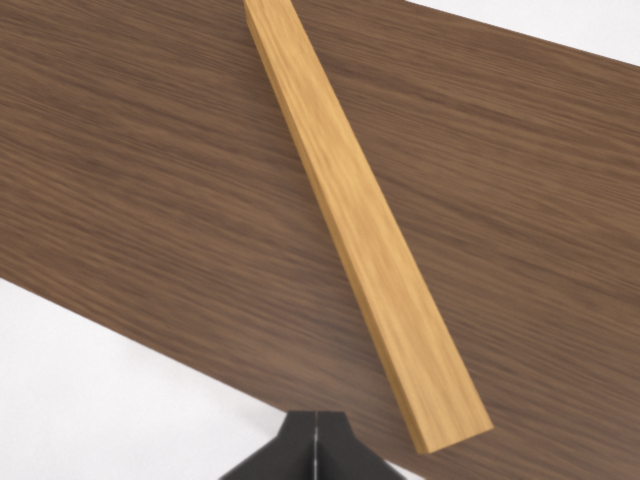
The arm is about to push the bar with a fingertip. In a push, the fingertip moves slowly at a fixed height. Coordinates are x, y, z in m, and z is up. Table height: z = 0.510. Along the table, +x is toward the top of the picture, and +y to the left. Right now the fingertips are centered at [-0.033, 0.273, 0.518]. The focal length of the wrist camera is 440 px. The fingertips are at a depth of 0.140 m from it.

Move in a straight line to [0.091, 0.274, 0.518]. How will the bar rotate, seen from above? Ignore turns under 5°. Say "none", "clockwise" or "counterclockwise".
none
